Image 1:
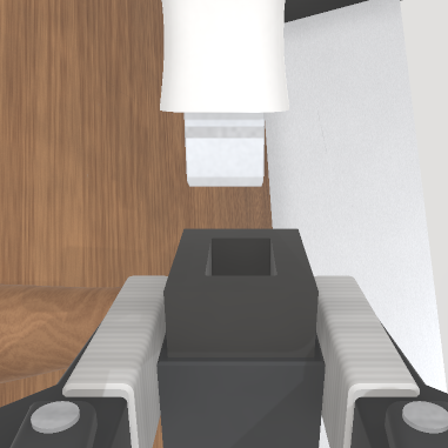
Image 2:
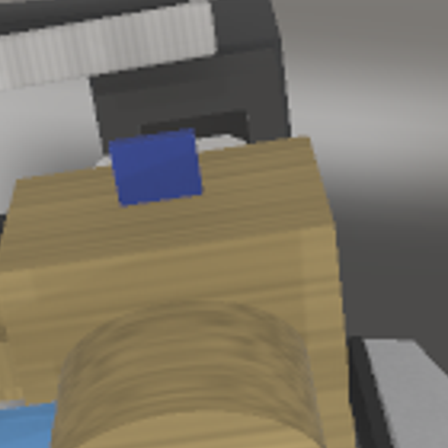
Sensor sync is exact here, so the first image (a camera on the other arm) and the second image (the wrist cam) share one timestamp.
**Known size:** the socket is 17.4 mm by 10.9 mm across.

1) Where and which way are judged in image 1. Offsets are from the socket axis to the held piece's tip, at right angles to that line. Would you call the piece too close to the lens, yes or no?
Yes
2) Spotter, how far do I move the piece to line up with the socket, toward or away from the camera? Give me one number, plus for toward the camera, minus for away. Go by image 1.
-2.6 mm
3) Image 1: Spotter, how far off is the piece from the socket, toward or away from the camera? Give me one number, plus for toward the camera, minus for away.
+2.6 mm
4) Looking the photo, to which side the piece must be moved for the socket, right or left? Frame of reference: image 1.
Right
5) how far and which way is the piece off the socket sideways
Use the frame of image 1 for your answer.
2.2 mm left
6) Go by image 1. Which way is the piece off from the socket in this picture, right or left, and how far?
Left, 2.2 mm
